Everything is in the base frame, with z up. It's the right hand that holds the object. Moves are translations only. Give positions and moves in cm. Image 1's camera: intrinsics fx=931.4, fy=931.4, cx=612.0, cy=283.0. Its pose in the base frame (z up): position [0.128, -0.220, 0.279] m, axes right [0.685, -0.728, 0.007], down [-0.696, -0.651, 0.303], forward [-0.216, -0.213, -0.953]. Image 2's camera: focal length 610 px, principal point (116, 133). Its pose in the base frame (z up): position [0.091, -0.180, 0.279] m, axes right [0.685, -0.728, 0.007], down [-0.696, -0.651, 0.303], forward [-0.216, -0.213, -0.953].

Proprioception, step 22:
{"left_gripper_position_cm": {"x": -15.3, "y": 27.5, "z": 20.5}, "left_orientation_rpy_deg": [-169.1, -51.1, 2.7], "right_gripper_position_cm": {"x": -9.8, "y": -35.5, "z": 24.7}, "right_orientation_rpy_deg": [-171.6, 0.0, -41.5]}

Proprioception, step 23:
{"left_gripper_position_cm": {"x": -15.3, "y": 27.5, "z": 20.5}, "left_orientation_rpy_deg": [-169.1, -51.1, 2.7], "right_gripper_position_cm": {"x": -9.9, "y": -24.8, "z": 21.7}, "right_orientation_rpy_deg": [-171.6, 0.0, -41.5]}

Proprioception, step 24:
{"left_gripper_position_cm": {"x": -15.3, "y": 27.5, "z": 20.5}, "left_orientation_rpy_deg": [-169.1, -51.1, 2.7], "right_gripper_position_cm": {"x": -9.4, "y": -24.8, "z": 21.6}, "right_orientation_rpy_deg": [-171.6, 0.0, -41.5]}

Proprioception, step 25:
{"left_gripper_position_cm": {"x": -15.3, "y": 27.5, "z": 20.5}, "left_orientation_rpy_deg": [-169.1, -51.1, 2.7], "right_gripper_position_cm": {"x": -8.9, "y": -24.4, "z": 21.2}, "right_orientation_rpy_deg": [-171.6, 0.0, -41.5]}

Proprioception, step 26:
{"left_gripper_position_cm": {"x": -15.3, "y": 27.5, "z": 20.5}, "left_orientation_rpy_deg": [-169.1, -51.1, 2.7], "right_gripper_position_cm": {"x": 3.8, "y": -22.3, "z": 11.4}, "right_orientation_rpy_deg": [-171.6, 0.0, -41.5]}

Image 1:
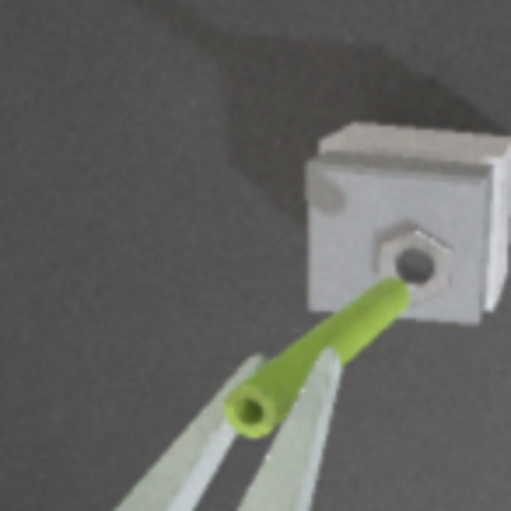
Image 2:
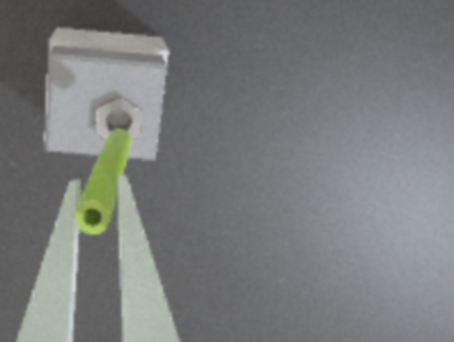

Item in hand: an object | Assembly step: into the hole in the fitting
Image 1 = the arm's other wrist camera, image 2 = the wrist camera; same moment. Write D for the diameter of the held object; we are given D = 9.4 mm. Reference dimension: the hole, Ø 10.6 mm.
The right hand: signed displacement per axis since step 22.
{"x": 13.6, "y": 13.2, "z": -13.3}
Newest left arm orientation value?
[-169.1, -51.1, 2.7]
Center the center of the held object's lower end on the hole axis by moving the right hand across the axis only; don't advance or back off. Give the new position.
{"x": 3.7, "y": -22.4, "z": 11.4}
